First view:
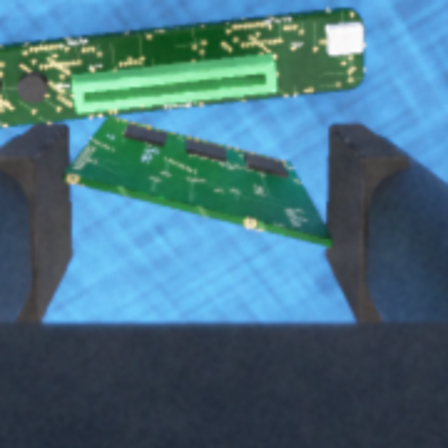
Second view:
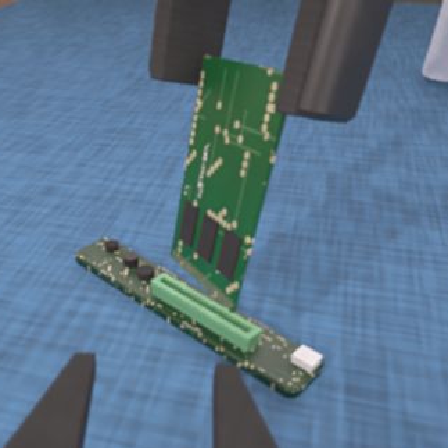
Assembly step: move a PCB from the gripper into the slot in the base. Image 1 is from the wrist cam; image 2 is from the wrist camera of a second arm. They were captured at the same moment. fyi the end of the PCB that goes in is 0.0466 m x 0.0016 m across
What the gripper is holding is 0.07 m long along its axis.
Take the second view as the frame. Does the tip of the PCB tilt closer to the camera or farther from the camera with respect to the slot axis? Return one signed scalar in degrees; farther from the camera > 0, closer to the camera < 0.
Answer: -13.2

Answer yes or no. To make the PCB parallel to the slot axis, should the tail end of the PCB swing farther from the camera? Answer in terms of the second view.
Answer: No

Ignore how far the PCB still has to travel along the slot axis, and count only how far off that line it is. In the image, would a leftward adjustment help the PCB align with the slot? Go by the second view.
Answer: No

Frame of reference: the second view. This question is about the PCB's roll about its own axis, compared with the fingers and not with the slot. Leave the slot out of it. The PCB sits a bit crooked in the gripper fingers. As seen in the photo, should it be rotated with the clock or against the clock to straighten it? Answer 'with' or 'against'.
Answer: against

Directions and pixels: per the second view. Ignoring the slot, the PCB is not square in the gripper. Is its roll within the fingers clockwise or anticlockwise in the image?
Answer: Clockwise

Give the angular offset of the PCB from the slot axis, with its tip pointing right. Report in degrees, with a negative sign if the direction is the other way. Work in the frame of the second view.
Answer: -9.8

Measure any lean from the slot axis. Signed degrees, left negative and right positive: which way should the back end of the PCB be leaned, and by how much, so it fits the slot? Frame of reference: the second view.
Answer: -9.8°

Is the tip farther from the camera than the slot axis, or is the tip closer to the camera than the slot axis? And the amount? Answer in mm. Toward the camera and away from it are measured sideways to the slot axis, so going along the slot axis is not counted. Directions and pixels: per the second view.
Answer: 8.9 mm closer

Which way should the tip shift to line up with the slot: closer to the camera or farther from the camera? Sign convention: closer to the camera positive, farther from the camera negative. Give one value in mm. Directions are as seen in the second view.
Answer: -8.9

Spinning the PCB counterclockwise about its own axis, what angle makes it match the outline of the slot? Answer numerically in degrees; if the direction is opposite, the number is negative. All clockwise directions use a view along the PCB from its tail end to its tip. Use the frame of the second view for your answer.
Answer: 20.2

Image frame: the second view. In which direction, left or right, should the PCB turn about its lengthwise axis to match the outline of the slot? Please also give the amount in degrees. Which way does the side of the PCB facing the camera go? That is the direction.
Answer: 20.2° right
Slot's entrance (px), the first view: (175, 88)
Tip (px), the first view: (198, 141)
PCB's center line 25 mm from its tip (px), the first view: (198, 160)
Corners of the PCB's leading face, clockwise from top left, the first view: (109, 115), (288, 160), (287, 167), (108, 121)
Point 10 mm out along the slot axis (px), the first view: (175, 103)
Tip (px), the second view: (199, 282)
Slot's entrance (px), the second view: (202, 302)
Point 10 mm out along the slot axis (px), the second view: (203, 283)
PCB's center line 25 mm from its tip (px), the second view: (213, 215)
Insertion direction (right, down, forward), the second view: [0.02, 0.71, 0.70]
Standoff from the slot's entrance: 17.3 mm
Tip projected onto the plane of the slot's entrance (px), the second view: (198, 317)
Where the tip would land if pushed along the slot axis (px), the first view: (195, 113)
